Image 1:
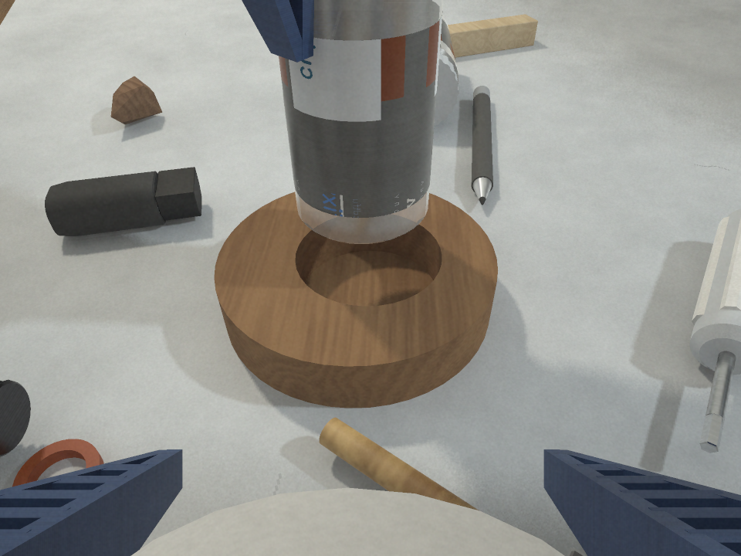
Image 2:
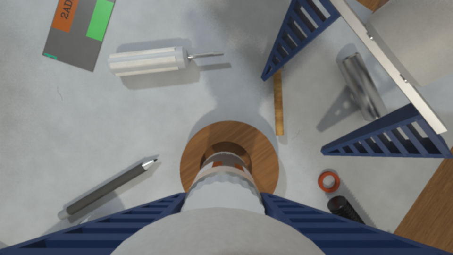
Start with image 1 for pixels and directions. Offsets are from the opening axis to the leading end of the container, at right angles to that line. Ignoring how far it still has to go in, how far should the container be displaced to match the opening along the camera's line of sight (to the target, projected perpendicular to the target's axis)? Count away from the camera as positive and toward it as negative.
-2.9 mm

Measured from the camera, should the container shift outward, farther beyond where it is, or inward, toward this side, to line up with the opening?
Inward

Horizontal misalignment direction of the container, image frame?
left

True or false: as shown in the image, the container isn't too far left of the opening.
False

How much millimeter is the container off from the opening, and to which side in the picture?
1.5 mm to the left
